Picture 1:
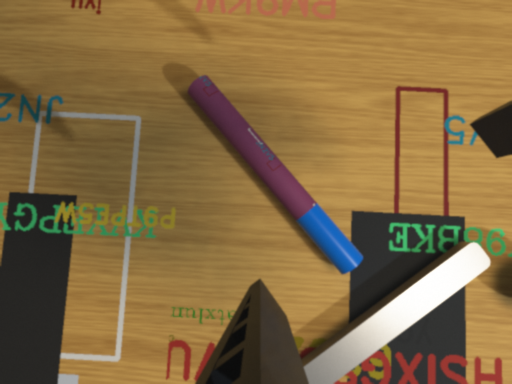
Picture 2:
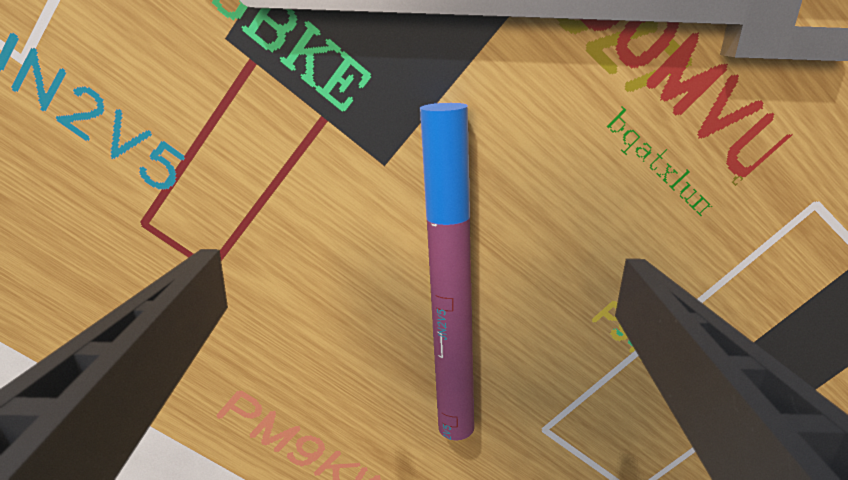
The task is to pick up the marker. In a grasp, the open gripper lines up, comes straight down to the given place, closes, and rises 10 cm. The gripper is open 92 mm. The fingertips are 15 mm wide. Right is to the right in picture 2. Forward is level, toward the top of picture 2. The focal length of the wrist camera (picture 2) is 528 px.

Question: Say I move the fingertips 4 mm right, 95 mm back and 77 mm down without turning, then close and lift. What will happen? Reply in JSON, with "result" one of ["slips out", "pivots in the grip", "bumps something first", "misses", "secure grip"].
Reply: {"result": "secure grip"}
